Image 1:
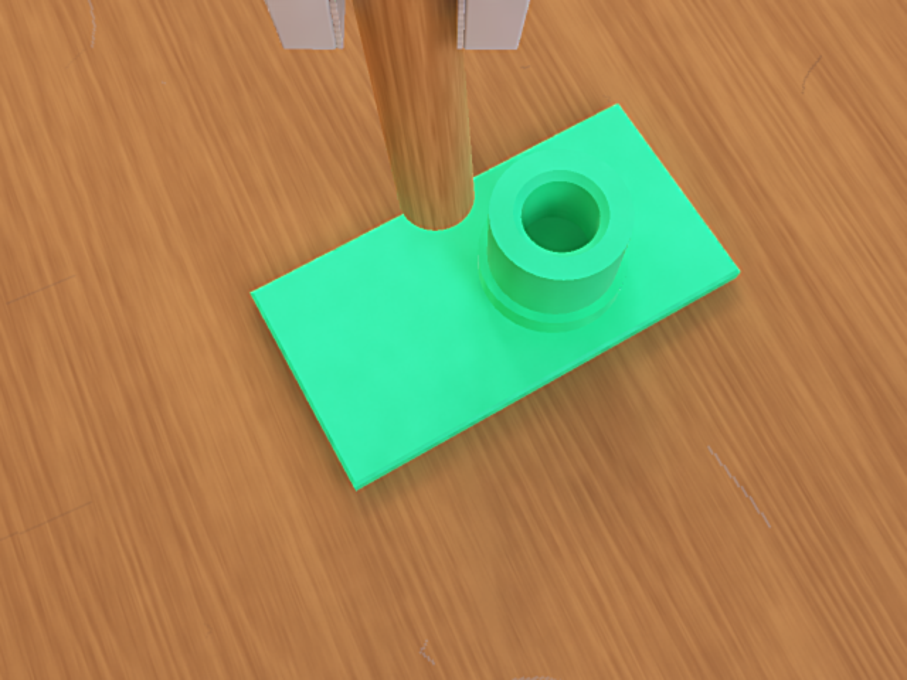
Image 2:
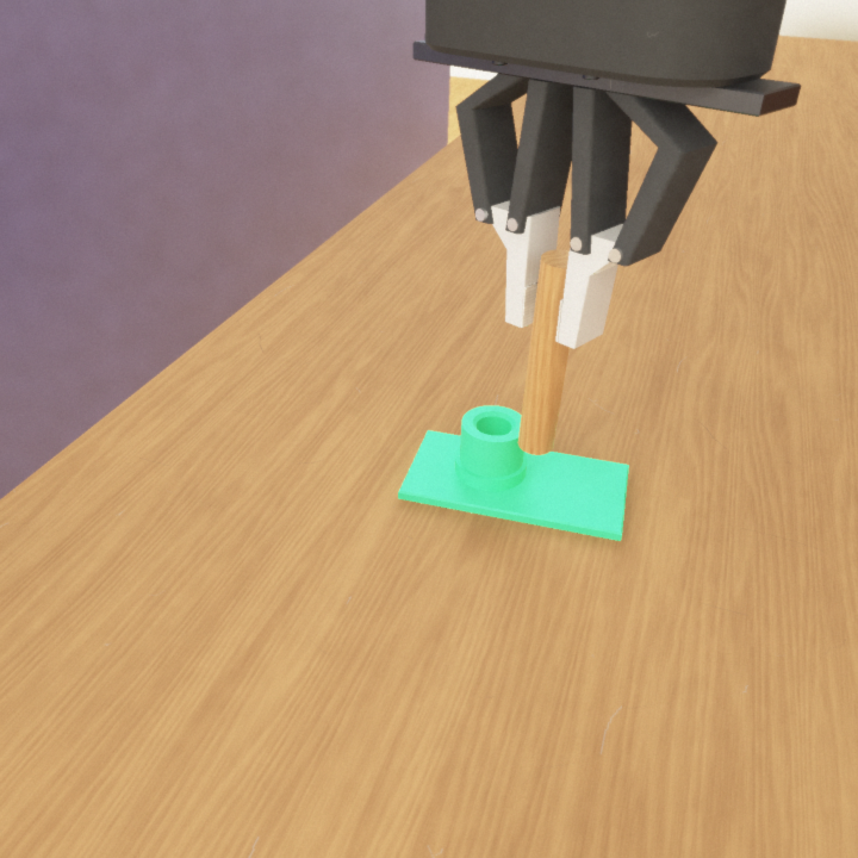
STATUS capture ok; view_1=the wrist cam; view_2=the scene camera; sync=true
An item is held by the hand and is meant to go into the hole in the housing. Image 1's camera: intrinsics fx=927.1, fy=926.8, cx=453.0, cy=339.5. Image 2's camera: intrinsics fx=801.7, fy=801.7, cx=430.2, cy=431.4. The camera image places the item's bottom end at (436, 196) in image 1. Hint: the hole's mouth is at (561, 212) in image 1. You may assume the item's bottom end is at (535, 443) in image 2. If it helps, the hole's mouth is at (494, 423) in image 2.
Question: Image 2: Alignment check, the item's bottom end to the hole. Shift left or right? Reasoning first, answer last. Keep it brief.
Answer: Lower end at (535, 443), hole at (494, 423)
Gap along the axis ≈ 2.9 mm
Pushed straight in, it lands at (535, 449)
Its miss has a component of 43.3 px right
Scale that way ≈ 2.32 px/mm
Offset = 43.3 / 2.32 = 18.7 mm
Answer: left
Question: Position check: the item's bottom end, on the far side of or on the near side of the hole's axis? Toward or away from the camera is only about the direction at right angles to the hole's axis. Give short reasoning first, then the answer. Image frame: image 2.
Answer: Image 2: lower end at (535, 443), hole at (494, 423)
Image 1: lower end at (436, 196), hole at (561, 212)
Let g be the gap along the axis, d the offset away from image 2's camera, and s the offset to the right in image 2
s ≈ 18.6 mm
In image 2 it looks -7.1 mm out along the axis: 0.83 g + 0.56 d - 0.02 s = -7.1
In image 1 it looks -1.6 mm out along the axis: 0.45 g - 0.59 d - 0.67 s = -1.6
Solving: g = 2.8 mm, d = -16.2 mm
Answer: near side
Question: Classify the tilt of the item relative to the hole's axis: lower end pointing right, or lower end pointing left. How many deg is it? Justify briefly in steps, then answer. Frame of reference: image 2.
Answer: Lower end at (535, 443)
50 mm back along its center line: (550, 342)
If it were straight, that would be at (548, 338)
The difference has a component of 1.6 px right
At about 2.63 px/mm, that's 1.6 / 2.63 = 0.6 mm
Its upper end leans asin(0.6 / 50) = 1° that way, so its lower end points left
Answer: 1 degree left
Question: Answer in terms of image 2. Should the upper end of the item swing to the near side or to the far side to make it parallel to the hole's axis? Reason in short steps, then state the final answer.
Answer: If it were straight, the item would be seen about 55° from end-on
It's seen about 52° from end-on
Its upper end leans 55 - 52 = 3° to the near side, so its lower end points to the far side
Answer: far side
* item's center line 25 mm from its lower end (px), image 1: (425, 123)
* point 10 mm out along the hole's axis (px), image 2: (495, 404)
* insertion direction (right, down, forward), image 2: [-0.03, 0.82, 0.57]
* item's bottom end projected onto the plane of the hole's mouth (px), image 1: (437, 203)
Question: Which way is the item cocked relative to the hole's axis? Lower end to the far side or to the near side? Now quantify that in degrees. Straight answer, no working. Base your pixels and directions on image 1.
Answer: 2 degrees to the near side
